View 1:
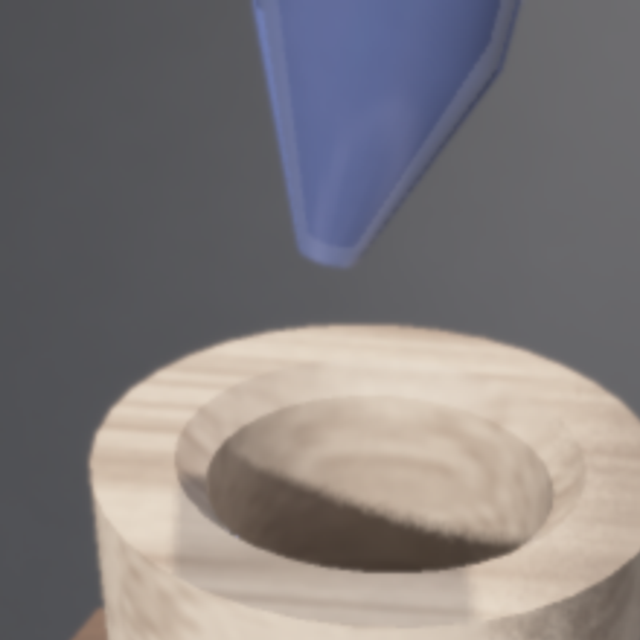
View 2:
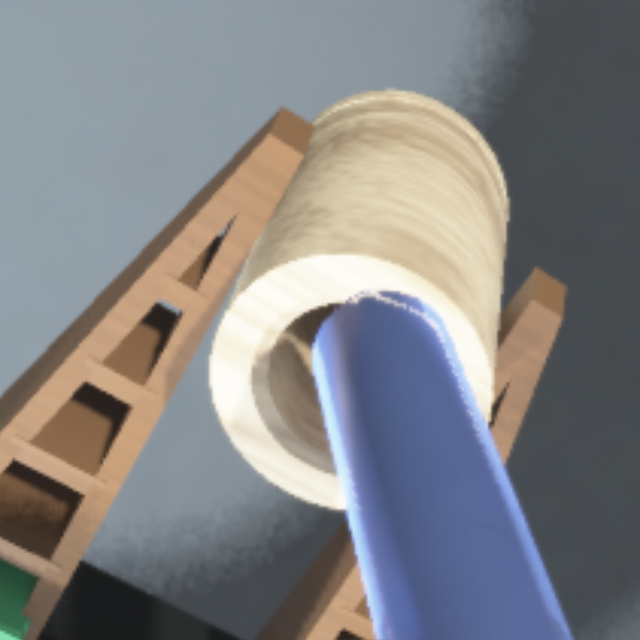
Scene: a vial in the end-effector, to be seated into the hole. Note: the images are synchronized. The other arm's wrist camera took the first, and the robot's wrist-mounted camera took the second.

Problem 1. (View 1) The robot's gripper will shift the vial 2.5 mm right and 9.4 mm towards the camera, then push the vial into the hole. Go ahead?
No. Tilt the vial's tail end 12° left and 6° towards the camera, pivoting on its leading end. Then make that move, and push it straight in.
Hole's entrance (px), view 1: [381, 454]
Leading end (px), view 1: [328, 255]
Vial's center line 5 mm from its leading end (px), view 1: [354, 140]
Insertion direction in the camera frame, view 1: [-0.05, 0.77, 0.64]
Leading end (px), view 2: [367, 304]
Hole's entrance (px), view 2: [352, 389]
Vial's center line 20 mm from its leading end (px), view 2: [405, 427]
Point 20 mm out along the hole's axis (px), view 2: [322, 513]
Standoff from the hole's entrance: 4.4 mm
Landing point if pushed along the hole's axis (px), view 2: [372, 282]
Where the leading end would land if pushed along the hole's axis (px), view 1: [327, 346]
